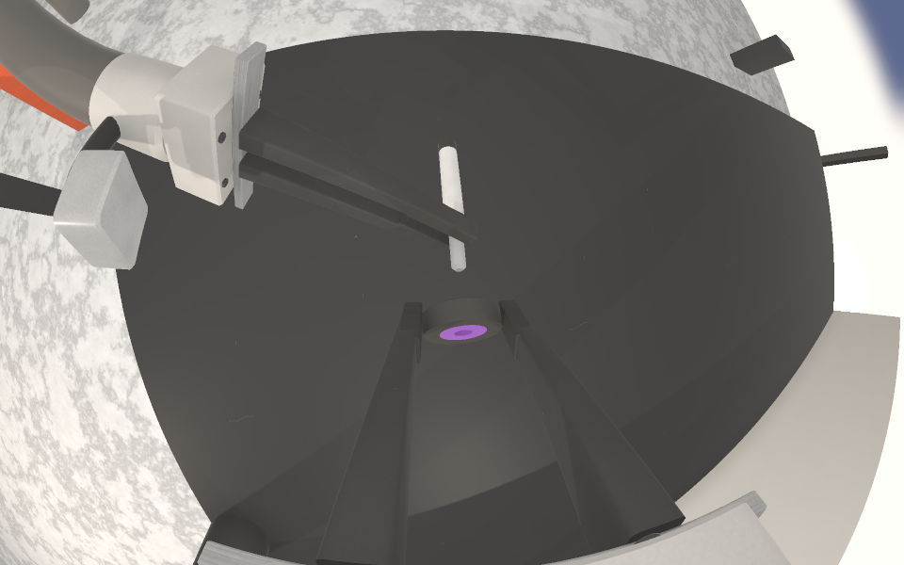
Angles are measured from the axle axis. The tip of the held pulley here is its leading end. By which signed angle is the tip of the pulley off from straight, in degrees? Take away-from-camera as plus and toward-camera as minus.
+2.0°

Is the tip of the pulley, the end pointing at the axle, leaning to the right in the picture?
No

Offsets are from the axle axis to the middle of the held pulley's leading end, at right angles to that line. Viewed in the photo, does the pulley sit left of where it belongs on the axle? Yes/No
Yes

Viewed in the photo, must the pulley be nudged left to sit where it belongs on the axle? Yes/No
No

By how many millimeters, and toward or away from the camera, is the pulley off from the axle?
5.9 mm toward the camera.
